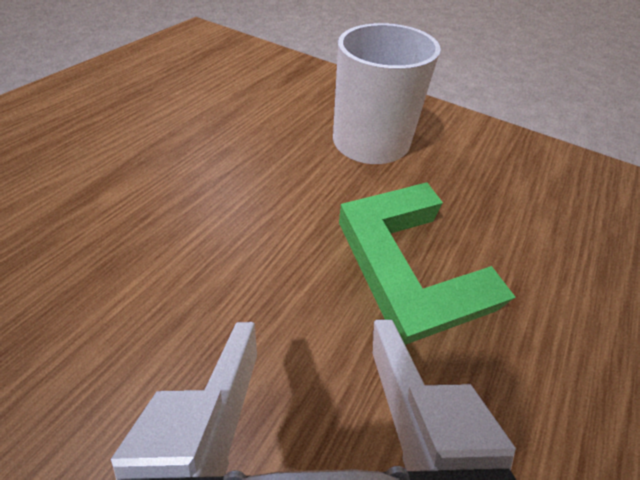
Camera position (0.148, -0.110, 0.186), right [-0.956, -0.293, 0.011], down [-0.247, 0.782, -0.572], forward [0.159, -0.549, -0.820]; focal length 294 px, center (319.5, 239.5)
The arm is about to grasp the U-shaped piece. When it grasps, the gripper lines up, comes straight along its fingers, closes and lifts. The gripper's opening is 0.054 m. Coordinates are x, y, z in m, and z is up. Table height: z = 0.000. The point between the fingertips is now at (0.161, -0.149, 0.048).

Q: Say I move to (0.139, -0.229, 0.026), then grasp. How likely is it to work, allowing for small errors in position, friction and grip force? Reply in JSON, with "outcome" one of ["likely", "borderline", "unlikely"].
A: {"outcome": "borderline"}
